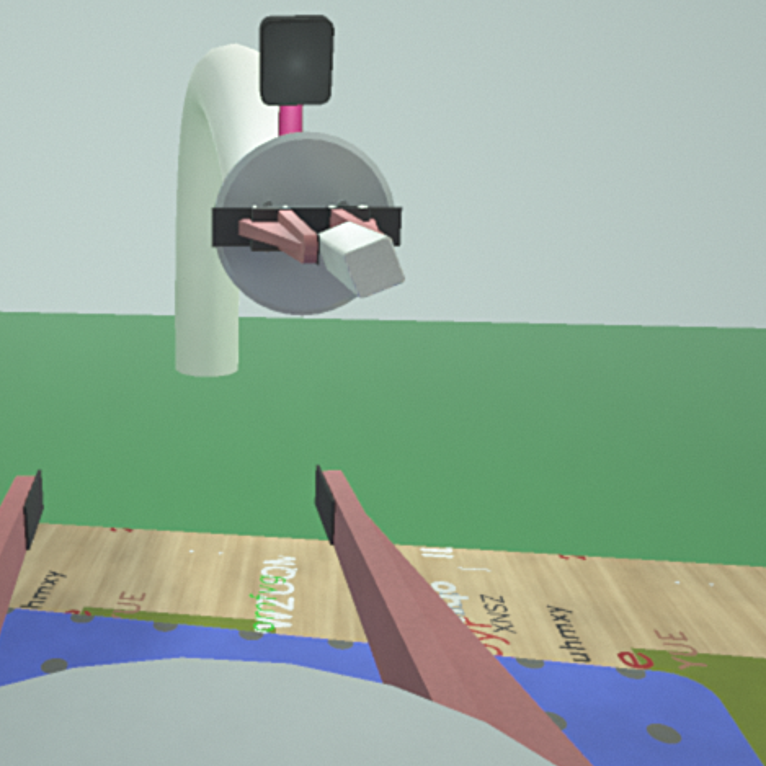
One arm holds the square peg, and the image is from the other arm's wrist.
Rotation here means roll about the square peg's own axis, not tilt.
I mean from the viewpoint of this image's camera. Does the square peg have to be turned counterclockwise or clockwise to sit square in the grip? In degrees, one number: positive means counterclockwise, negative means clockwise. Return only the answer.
-22
